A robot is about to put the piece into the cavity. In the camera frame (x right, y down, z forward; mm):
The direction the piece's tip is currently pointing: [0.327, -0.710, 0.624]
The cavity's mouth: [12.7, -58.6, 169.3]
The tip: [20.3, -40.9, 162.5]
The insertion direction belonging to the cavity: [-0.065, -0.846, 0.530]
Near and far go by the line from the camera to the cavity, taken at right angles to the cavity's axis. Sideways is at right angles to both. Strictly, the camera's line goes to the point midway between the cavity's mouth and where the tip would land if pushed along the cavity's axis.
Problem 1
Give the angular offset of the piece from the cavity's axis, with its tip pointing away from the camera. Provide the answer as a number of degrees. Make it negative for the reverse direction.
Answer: 14
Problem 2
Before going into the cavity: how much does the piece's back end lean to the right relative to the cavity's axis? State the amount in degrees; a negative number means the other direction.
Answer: -20
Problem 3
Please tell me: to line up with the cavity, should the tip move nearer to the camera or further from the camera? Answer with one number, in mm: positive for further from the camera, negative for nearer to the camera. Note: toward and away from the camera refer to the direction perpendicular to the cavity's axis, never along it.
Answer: -4.9
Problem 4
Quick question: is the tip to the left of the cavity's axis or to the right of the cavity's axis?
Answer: Right
